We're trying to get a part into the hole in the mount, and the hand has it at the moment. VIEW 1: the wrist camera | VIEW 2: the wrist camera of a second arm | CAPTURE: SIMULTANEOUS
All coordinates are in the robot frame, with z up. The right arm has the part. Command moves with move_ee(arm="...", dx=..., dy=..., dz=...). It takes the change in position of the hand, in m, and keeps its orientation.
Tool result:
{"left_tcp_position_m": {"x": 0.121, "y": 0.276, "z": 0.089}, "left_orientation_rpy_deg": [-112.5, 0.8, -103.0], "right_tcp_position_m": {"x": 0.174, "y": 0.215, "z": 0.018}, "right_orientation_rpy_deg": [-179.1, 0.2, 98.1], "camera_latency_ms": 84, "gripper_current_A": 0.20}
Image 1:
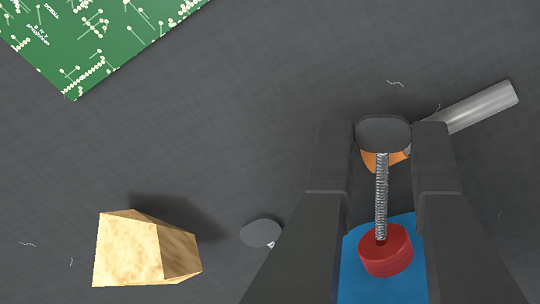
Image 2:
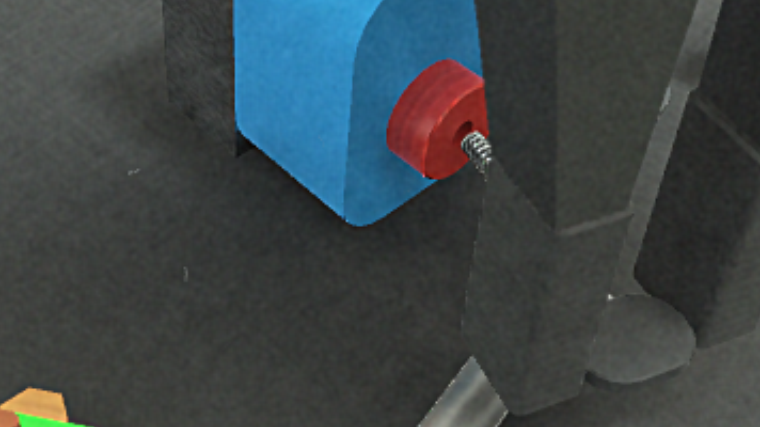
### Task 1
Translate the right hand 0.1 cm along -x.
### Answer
move_ee(arm="right", dx=-0.001, dy=0.000, dz=0.000)
